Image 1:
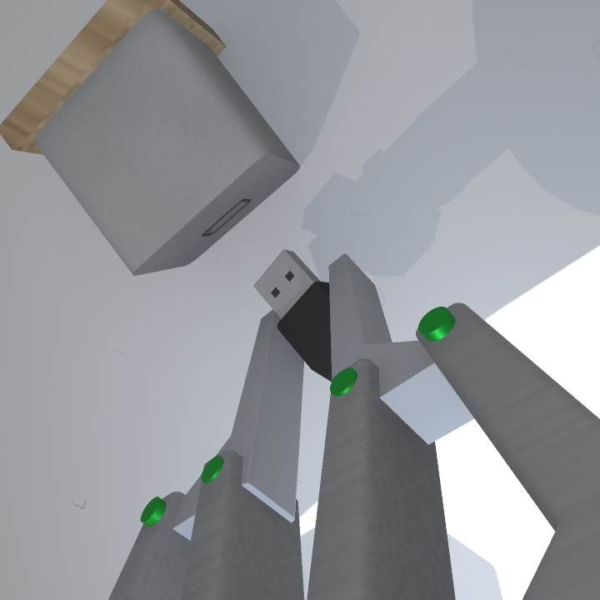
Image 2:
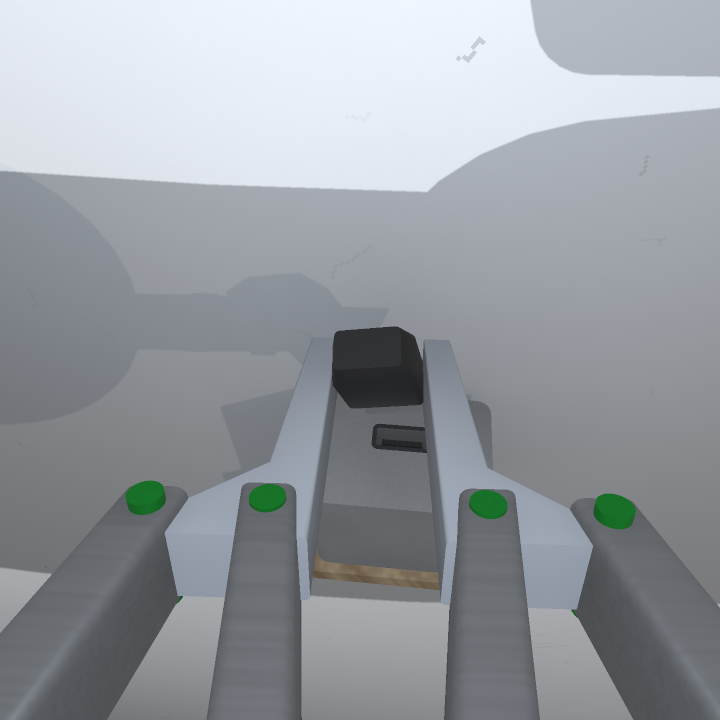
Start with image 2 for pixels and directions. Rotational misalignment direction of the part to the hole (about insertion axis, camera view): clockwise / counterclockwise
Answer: counterclockwise
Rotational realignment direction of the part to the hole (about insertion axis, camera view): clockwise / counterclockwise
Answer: clockwise
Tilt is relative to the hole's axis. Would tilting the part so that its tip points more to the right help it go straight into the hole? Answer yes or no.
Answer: no
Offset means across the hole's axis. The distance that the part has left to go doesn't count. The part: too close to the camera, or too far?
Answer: Too close
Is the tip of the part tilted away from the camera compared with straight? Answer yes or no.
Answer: yes
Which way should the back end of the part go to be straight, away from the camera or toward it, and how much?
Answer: Away from the camera, 17.2 degrees.
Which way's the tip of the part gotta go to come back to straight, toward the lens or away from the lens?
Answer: Toward
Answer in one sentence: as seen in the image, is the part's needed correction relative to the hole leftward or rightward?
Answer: Its needed correction is rightward.
